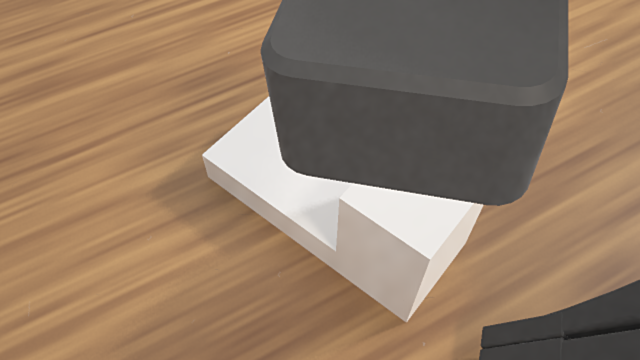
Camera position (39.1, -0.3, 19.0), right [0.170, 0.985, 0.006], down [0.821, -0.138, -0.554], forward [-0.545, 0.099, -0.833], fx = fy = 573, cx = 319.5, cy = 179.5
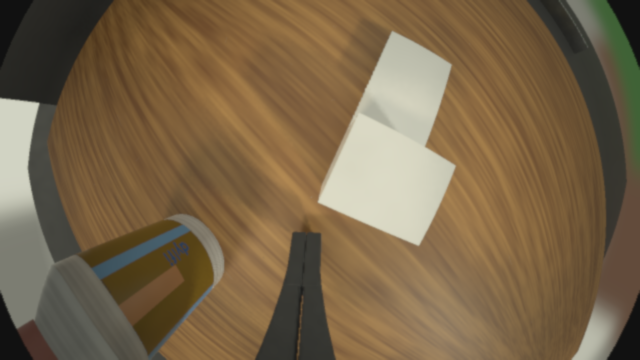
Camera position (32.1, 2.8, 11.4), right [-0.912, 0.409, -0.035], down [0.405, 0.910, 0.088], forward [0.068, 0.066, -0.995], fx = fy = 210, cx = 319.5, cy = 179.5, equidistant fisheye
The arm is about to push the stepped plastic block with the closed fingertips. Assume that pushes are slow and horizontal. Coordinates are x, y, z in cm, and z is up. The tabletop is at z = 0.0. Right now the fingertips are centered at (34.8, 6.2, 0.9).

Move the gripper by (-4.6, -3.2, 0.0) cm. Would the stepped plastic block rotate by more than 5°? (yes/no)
yes

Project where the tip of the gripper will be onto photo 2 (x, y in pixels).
(364, 146)

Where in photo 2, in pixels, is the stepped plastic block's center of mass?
(388, 141)

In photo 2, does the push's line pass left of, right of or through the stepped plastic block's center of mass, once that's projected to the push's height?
Left of it

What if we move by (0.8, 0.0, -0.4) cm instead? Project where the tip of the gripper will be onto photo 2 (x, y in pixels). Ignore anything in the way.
(295, 241)
